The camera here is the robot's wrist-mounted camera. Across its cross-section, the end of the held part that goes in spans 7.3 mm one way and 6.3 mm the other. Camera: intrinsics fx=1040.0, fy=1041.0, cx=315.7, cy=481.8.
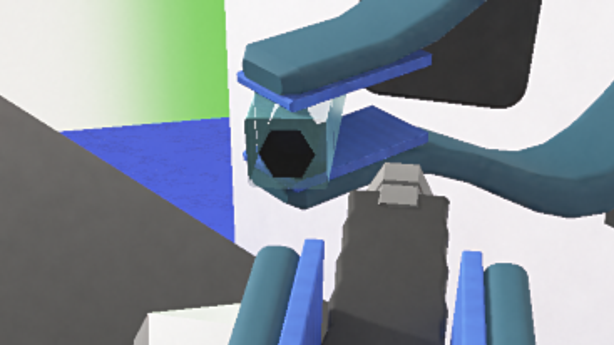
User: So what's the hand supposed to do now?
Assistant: Swing the held part's tail end 3.9 degrees further from the camera, pivoting on its leading end. Twist it 3.1 degrees anticlockwise, as seen from its tail end. Move the held part 1.44 cm to the left and 1.33 cm further from the camera. Then guide it straight in.
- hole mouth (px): (286,154)
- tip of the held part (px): (400,190)
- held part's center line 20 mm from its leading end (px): (391,278)
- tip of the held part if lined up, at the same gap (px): (254,266)
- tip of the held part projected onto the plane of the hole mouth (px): (411,82)
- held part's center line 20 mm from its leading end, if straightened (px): (389,290)
